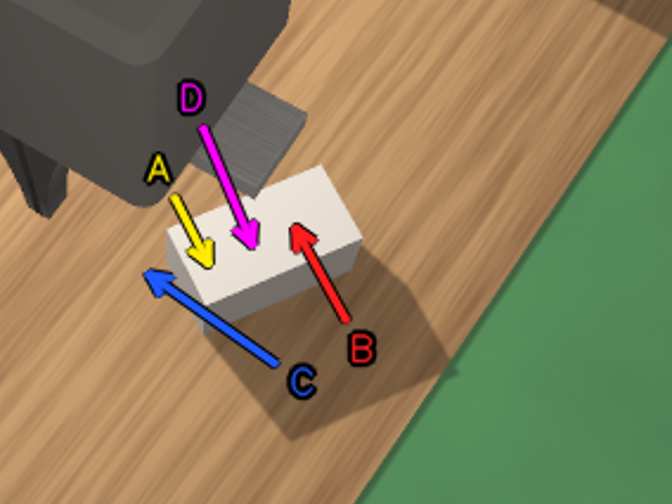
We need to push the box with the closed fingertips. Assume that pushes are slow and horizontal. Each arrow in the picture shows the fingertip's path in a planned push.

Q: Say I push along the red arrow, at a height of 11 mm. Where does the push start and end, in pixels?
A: From [345, 319] to [295, 228]

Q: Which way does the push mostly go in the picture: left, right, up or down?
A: up

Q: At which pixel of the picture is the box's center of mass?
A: [261, 250]

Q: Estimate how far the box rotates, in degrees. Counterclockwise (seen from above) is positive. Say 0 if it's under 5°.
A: 39
